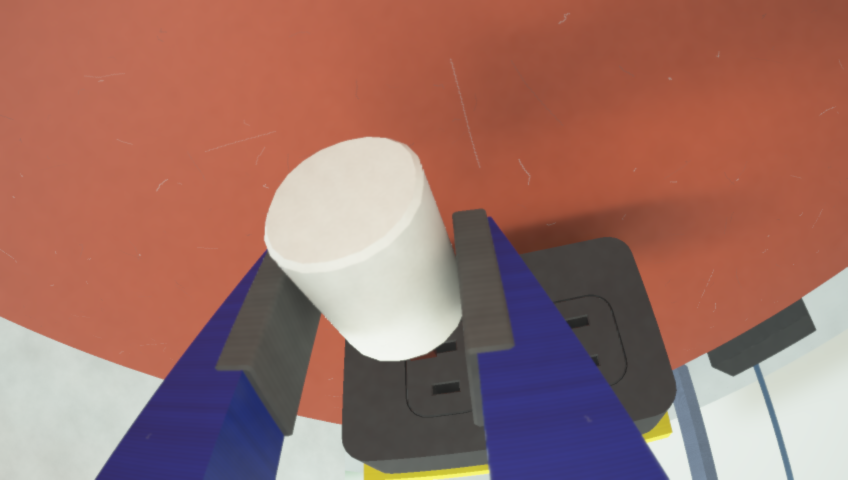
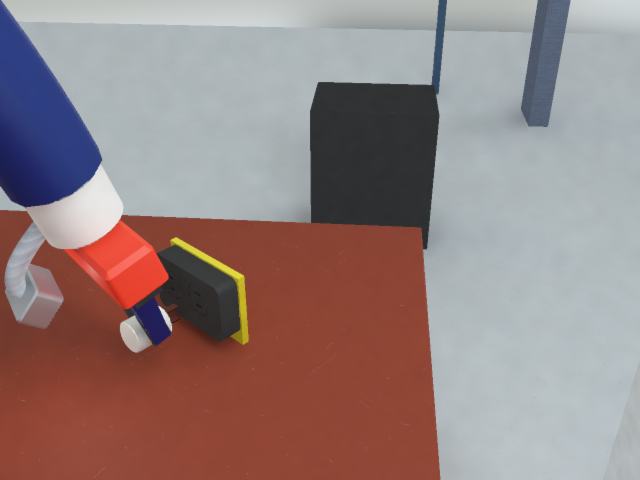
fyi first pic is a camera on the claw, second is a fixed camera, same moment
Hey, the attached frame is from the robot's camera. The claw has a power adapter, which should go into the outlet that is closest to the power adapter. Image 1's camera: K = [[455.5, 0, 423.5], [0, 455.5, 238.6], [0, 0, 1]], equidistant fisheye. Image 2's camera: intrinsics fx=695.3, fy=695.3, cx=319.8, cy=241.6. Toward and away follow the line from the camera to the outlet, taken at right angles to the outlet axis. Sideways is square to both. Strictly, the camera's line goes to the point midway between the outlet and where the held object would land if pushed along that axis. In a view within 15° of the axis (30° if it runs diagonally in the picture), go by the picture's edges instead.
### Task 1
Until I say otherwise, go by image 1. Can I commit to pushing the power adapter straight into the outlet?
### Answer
Yes. It's lined up and straight, so slide it straight in.
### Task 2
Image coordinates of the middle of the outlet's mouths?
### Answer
[444, 367]
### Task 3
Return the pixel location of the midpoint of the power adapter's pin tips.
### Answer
[422, 332]
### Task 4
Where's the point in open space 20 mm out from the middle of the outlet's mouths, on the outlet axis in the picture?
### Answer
[426, 337]
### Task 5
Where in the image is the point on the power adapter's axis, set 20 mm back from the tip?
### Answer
[396, 290]
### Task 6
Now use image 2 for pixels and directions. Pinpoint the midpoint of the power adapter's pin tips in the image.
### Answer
[177, 311]
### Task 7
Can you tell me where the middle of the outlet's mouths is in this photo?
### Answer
[197, 300]
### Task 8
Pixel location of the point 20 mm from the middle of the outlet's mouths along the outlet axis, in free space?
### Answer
[179, 310]
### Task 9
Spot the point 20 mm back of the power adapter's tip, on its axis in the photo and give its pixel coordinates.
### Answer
[158, 321]
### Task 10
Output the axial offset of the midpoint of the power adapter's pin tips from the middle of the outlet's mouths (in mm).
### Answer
23
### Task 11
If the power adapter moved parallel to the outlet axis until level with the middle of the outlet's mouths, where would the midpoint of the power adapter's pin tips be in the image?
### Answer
[197, 300]
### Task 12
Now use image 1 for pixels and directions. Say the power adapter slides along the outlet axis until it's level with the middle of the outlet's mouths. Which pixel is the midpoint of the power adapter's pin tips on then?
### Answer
[443, 367]
